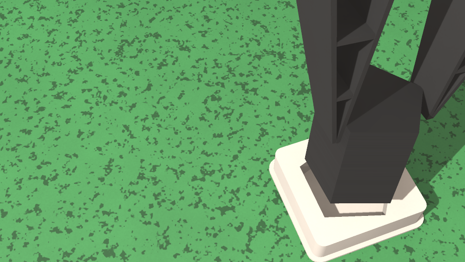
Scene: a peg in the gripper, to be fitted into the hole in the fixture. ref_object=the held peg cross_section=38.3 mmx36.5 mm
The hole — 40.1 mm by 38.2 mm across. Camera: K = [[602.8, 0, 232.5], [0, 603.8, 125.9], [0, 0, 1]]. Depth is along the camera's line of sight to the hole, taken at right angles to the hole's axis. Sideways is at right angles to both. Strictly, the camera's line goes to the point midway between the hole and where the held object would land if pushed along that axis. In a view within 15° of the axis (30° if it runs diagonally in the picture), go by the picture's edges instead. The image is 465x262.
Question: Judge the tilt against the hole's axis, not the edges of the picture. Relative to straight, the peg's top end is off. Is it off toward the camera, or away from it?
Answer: away
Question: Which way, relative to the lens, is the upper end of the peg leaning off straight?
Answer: Away from the lens
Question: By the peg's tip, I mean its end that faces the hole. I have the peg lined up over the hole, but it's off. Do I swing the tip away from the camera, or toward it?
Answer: Away from the camera.
